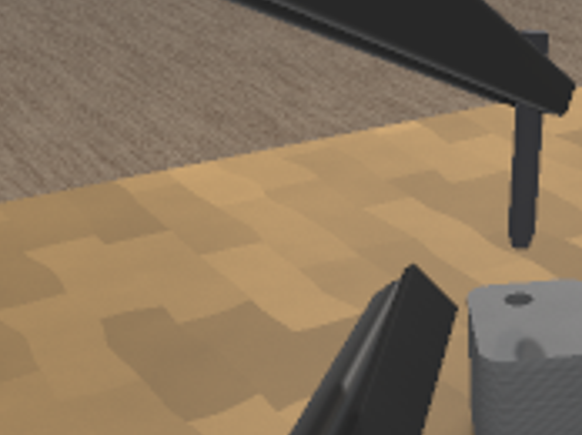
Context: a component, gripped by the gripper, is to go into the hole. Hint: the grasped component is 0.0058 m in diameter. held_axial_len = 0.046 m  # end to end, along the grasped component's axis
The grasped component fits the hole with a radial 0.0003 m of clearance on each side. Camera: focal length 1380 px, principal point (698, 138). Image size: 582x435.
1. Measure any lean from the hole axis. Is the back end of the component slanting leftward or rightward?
It slants rightward.

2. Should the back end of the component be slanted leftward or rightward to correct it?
It should be slanted leftward.

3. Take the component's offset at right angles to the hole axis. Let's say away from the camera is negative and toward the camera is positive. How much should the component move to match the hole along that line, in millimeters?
-5.1 mm

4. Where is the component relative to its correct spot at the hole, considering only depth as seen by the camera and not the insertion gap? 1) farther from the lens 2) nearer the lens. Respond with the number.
2

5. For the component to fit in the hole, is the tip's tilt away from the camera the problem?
No

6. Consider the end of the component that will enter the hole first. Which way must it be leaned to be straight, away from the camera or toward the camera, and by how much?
Away from the camera, 6°
